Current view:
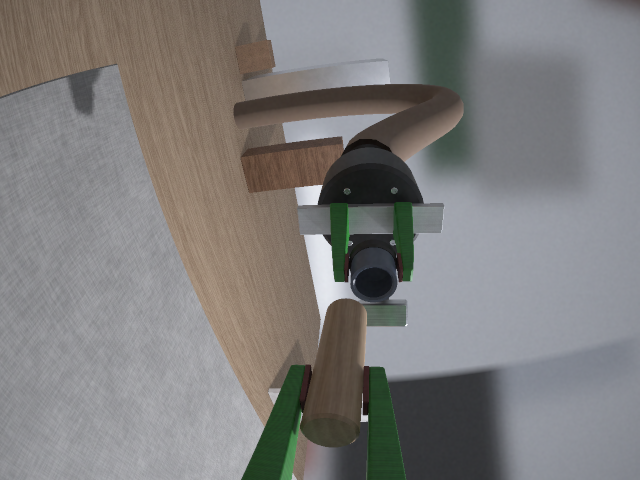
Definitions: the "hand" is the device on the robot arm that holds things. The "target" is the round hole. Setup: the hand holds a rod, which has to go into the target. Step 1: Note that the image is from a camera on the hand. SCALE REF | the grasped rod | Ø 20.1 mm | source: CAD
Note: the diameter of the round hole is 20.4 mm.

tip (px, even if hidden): (346, 314)
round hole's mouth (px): (373, 284)
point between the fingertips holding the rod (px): (337, 372)
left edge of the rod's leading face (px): (328, 313)
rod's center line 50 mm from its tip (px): (336, 389)
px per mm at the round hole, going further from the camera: 1.5
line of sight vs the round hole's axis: 37°
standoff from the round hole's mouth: 25.0 mm
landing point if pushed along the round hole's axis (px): (348, 283)
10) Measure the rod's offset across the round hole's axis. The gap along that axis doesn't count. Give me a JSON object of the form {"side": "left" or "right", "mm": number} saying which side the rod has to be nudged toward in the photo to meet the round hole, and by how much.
{"side": "right", "mm": 13.7}
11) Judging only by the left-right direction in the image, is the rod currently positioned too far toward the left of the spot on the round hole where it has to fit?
Yes
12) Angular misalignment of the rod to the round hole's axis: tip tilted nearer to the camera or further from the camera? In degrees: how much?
further, 6°
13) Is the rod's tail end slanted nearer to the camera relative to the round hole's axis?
yes
